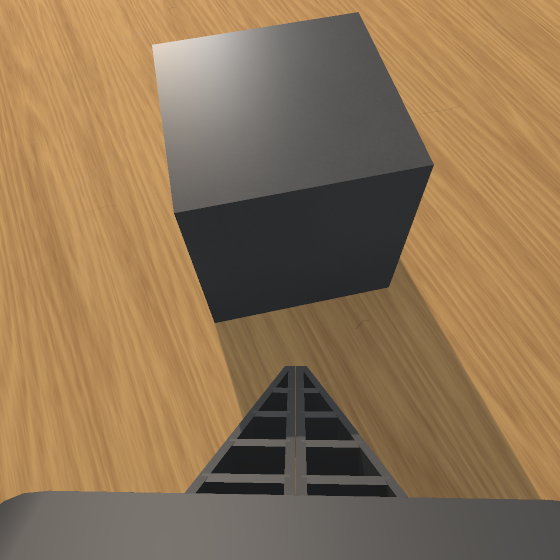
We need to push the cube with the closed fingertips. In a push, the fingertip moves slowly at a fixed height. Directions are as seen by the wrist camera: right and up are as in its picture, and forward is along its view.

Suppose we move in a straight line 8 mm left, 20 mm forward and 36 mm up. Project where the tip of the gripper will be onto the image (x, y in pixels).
(269, 256)

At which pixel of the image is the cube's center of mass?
(281, 177)

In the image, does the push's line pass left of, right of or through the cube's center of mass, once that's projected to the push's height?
Left of it

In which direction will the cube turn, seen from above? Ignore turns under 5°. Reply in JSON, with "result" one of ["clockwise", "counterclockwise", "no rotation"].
{"result": "clockwise"}

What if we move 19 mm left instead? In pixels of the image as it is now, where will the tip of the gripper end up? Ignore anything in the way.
(231, 375)
